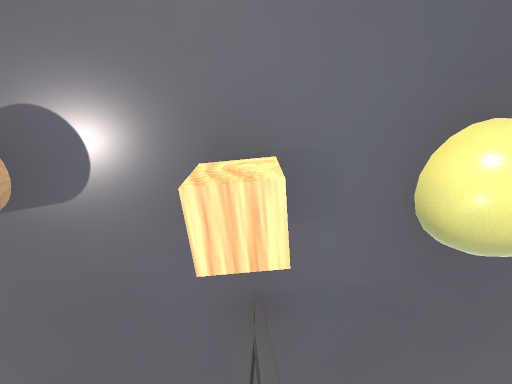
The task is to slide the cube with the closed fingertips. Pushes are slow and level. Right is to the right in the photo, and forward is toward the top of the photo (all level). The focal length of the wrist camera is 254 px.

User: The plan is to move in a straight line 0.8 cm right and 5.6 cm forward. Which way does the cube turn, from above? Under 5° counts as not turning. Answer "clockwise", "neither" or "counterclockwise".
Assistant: counterclockwise

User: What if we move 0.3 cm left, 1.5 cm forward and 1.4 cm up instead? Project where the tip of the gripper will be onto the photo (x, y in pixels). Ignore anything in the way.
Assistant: (248, 310)
